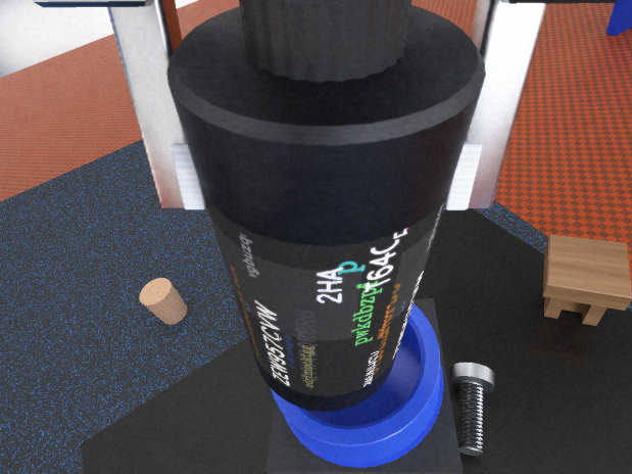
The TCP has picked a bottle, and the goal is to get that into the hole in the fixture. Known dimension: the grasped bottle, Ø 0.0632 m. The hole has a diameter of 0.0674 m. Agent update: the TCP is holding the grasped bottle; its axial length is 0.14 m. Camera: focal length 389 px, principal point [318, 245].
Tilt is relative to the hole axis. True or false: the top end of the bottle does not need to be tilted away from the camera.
False
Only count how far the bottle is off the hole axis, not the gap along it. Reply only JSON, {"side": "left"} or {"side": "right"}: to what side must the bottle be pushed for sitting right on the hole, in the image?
{"side": "right"}
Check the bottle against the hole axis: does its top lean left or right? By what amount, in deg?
Right, 11°
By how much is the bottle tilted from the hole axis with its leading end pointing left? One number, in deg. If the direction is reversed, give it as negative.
+11
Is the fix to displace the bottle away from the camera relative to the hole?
Yes
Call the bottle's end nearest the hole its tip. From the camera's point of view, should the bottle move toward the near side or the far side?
Toward the far side.
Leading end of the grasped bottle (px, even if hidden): [324, 340]
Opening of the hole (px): [350, 352]
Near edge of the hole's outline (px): [376, 419]
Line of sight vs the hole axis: 28°
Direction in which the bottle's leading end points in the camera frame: [0.01, 0.65, 0.76]
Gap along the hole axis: 21.3 mm
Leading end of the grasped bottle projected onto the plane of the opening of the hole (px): [333, 361]
